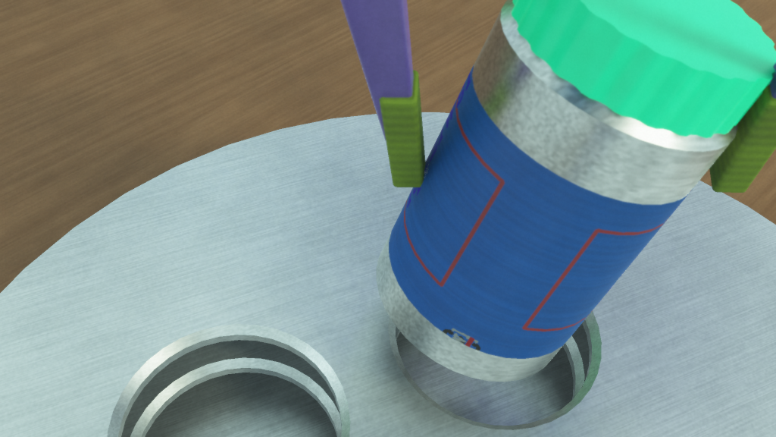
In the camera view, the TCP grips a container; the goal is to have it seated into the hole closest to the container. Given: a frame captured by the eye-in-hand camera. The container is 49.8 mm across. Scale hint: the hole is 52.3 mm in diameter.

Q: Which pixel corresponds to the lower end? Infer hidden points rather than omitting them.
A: [466, 301]
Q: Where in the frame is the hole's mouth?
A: [494, 329]
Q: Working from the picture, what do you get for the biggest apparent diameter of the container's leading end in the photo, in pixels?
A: 183 px
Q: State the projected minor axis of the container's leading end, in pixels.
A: 123 px
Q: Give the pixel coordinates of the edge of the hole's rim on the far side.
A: [514, 255]
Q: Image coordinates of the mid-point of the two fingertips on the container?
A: [564, 175]
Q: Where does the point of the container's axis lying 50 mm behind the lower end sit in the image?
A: [562, 153]
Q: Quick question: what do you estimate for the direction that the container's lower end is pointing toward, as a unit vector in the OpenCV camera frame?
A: [-0.33, 0.69, 0.64]
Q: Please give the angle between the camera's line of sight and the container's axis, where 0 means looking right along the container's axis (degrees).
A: 48°
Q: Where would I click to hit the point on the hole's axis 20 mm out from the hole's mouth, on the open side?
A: [508, 285]
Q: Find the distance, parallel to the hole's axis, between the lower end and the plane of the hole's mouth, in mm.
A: 11.3 mm
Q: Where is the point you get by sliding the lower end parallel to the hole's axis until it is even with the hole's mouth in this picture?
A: [460, 325]
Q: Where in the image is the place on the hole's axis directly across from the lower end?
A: [502, 305]
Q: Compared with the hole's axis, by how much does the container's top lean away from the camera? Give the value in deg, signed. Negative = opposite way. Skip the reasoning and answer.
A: 11
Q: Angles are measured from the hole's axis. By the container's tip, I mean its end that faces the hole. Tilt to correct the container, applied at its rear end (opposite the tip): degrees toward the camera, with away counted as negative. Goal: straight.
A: 11°
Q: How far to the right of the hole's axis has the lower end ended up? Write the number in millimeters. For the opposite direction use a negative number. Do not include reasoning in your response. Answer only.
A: -8.7
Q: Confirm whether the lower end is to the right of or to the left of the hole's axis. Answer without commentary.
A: left
